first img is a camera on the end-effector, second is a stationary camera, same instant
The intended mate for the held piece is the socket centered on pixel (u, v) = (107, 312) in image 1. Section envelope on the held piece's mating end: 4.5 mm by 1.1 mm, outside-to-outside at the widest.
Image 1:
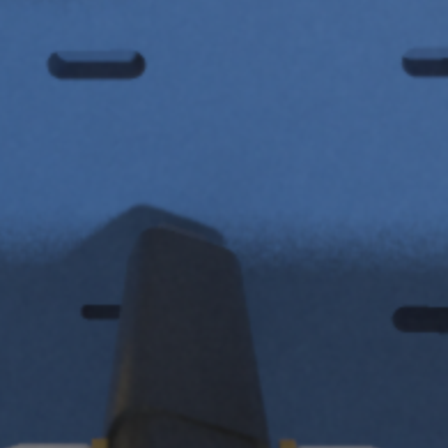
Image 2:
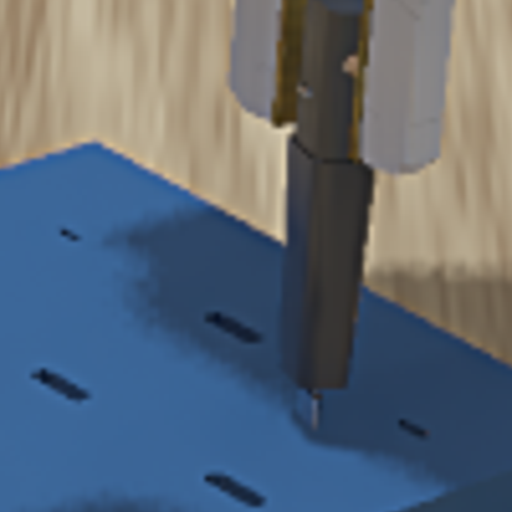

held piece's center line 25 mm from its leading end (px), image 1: [185, 426]

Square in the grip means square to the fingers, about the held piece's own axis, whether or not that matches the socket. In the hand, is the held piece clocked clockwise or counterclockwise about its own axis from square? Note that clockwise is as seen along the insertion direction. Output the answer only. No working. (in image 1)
clockwise
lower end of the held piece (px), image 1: [182, 234]

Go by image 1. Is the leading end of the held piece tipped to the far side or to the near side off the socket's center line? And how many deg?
near side, 6°

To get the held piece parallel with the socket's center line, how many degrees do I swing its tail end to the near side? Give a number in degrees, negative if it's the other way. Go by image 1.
6

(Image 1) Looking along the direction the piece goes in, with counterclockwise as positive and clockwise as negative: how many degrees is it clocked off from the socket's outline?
-21°

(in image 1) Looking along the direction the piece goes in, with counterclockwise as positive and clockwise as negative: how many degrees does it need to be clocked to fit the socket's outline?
21°
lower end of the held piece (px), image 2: [308, 420]
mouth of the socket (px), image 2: [411, 427]

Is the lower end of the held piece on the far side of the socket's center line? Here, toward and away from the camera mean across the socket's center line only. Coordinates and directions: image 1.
no

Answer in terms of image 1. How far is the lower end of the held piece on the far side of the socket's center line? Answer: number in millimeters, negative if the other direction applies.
-8.9
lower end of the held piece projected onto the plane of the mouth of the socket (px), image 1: [183, 232]

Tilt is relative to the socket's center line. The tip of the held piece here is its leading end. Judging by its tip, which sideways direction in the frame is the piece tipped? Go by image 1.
Left

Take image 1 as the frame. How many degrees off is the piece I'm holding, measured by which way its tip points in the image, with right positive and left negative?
-4°
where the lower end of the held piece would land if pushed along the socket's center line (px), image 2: [308, 423]
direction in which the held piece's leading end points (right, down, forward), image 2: [-0.07, 0.89, 0.45]
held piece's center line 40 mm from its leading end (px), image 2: [343, 31]

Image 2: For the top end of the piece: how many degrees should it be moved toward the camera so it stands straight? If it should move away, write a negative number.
+7°

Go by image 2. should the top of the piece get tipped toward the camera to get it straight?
yes
